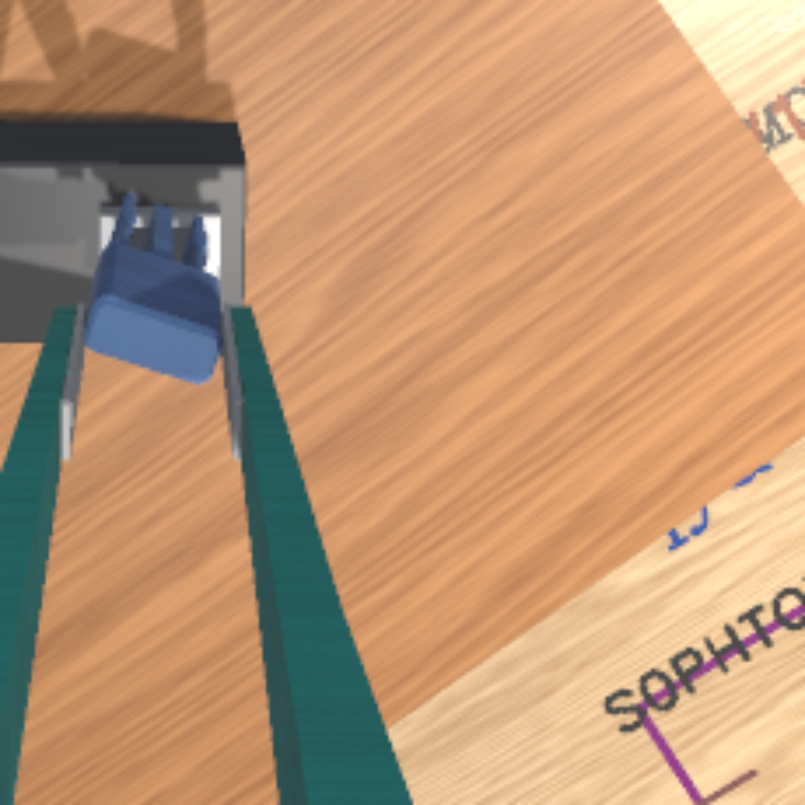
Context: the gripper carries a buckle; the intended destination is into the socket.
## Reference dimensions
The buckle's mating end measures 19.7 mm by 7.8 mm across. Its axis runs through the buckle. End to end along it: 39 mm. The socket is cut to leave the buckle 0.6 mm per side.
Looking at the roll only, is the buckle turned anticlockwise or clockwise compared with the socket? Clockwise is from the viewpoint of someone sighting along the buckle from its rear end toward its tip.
clockwise
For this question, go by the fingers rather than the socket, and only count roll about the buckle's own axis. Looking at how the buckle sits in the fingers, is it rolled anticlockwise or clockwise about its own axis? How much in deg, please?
clockwise, 18.1°
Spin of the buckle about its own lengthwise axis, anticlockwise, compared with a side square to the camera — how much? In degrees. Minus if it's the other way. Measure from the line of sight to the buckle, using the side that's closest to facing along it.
-16.0
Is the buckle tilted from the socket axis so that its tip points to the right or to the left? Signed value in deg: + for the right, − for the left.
1.2
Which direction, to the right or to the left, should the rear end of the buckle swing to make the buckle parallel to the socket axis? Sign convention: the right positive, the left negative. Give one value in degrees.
1.2
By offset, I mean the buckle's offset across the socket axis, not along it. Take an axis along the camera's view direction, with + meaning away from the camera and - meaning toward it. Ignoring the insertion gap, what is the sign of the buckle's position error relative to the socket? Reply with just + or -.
-
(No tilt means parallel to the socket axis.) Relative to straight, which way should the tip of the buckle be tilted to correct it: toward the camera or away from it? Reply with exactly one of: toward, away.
away
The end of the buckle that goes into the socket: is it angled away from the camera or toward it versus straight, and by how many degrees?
Toward the camera, 2.8°
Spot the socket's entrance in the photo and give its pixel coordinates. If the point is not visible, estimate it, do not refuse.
(160, 247)
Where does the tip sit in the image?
(159, 221)
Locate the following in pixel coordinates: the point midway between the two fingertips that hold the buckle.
(153, 325)
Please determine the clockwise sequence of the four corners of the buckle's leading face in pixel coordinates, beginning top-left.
(126, 192), (203, 217), (191, 249), (115, 224)
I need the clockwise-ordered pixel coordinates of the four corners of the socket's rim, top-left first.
(112, 227), (208, 228), (207, 267), (112, 267)
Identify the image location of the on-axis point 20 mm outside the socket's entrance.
(159, 302)
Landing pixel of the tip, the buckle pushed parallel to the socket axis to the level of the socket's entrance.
(159, 220)
